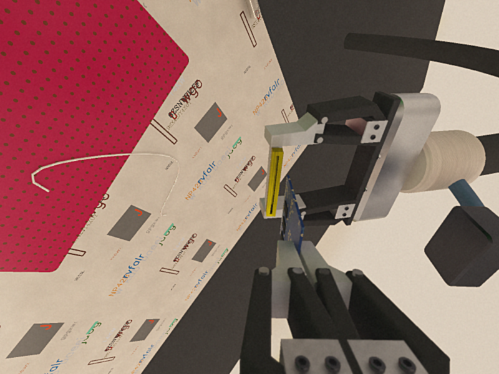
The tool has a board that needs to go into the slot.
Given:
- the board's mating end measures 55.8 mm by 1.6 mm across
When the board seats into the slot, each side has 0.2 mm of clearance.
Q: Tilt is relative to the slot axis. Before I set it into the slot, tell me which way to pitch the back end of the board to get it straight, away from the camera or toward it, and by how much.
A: Away from the camera by 8°
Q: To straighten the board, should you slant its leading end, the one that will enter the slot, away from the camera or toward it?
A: toward
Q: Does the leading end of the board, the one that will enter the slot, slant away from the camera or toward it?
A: away
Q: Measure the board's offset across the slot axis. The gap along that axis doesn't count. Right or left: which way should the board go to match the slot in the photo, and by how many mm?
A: Left, 5.5 mm
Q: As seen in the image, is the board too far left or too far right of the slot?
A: Too far right
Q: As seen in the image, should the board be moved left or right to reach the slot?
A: Left
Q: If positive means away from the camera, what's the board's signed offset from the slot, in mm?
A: +15.9 mm
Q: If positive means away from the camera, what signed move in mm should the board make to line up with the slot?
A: -15.9 mm
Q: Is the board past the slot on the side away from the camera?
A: Yes
